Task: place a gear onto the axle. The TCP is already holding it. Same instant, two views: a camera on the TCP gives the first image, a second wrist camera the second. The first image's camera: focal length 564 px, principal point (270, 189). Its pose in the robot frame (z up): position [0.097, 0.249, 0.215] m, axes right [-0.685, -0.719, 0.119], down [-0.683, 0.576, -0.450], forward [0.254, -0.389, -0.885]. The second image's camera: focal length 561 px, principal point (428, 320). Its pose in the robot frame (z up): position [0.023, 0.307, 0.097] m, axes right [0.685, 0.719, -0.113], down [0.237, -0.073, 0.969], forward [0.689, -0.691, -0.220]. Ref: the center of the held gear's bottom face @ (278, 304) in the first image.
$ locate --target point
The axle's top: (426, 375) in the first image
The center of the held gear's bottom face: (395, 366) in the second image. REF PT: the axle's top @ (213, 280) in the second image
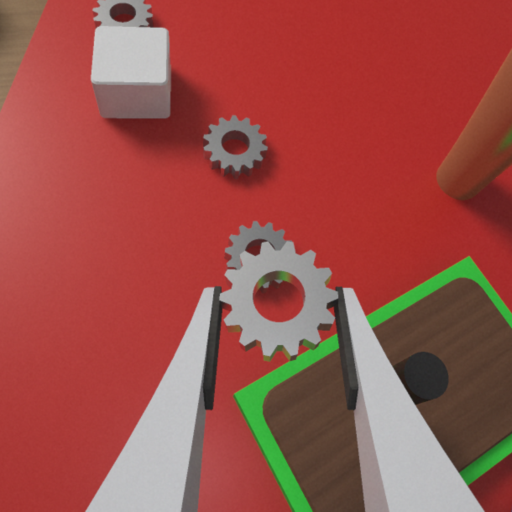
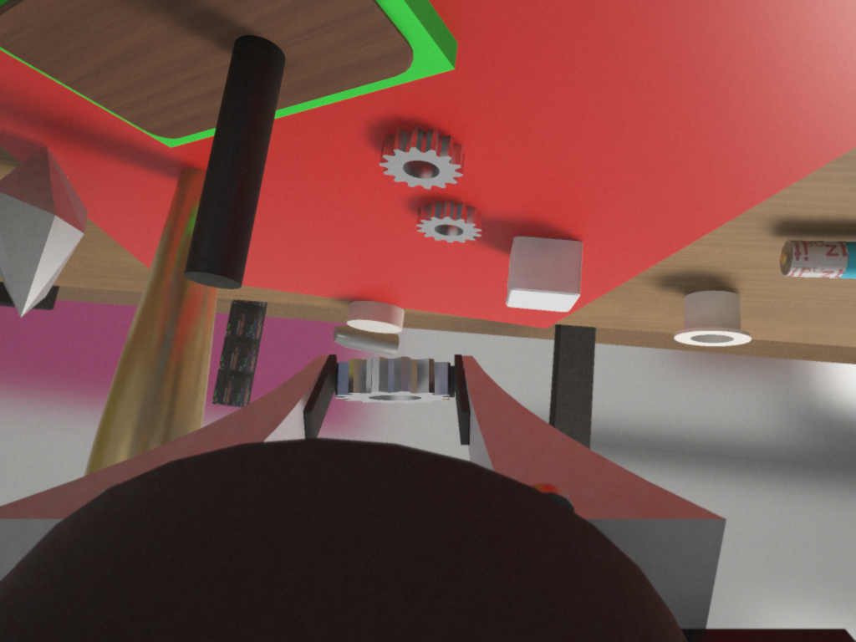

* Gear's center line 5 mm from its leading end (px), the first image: (278, 298)
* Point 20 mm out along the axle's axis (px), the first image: (458, 361)
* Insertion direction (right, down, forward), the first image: [-0.12, 0.45, 0.89]
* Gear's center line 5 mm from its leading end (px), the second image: (395, 387)
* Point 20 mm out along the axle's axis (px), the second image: (194, 371)
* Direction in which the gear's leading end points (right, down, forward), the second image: [0.00, -0.97, 0.23]
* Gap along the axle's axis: 0.0122 m
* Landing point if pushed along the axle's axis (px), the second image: (401, 316)
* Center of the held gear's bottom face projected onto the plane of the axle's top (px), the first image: (272, 316)
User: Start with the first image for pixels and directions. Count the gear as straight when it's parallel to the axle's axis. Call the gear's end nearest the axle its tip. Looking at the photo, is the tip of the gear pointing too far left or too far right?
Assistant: It's pointing too far right.
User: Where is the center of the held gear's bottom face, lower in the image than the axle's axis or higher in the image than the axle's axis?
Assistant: Higher
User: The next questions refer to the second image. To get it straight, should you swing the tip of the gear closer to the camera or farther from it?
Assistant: closer
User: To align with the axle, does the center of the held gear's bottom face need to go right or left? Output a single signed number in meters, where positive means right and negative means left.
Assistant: -0.0429
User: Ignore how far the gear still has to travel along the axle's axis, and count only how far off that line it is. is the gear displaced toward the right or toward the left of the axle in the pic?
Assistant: toward the right
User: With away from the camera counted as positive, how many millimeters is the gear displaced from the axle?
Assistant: 4.3 mm
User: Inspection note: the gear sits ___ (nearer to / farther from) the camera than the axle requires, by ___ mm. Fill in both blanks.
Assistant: Farther from, 4.3 mm
